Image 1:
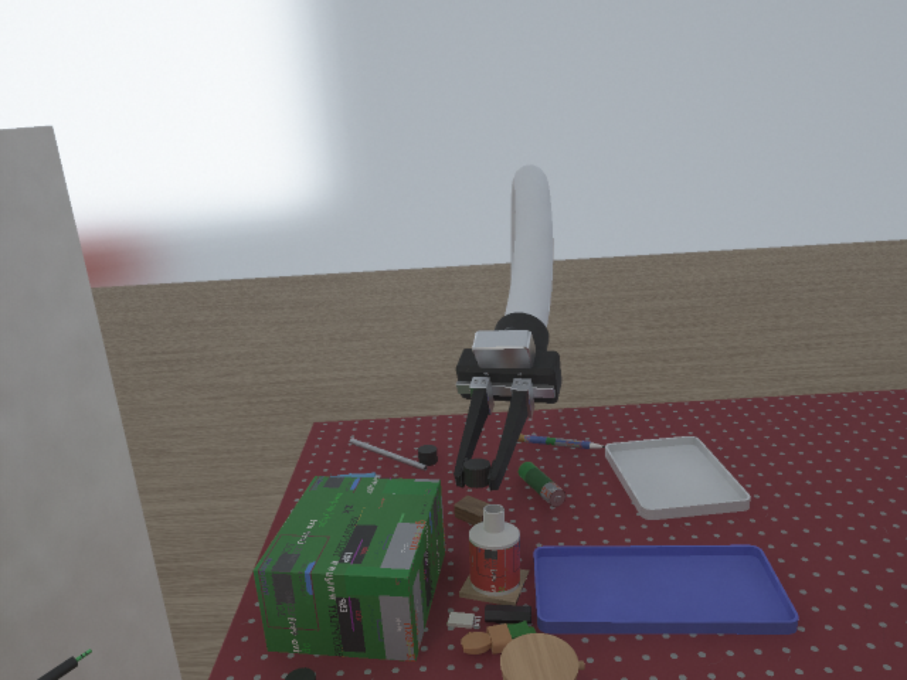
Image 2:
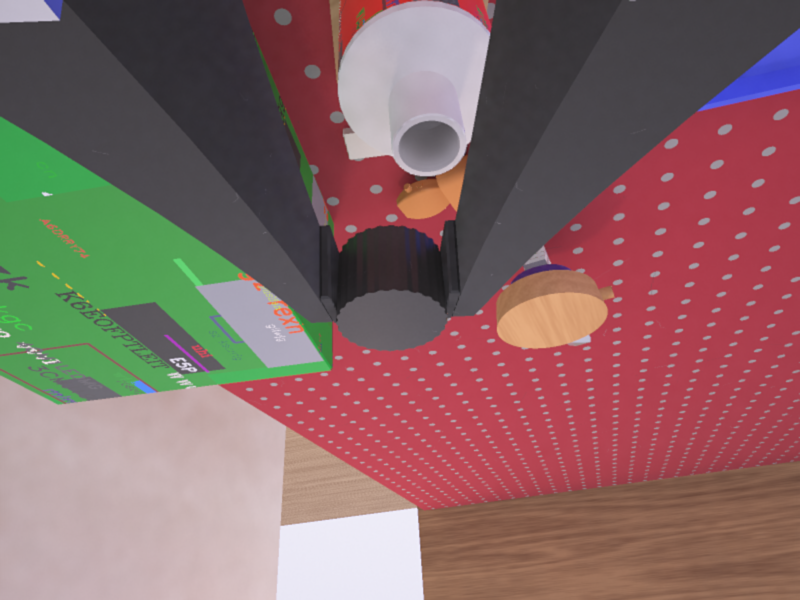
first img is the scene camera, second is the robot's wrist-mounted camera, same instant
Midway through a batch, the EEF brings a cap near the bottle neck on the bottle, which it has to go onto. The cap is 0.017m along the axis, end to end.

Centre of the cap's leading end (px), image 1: [477, 482]
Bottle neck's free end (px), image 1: [493, 508]
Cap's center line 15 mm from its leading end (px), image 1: [477, 466]
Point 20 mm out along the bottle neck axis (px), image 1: [493, 488]
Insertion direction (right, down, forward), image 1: [0.03, 0.97, 0.25]
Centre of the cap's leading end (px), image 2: [390, 260]
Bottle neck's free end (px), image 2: [429, 147]
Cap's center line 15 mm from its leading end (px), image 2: [391, 314]
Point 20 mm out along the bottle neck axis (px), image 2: [437, 202]
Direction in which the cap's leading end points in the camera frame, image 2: [-0.04, -0.82, 0.58]
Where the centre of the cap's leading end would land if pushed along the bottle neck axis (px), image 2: [384, 177]
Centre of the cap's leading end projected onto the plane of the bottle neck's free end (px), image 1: [478, 512]

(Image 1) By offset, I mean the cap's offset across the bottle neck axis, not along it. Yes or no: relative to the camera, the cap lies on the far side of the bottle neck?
No

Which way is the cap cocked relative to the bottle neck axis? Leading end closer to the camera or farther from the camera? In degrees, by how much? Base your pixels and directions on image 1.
Farther, 1°

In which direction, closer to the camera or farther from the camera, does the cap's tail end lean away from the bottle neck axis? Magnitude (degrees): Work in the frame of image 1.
Closer, 1°

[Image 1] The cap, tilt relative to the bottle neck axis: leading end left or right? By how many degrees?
Right, 2°

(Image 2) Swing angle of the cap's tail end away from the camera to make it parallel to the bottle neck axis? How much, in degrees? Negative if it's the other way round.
-1
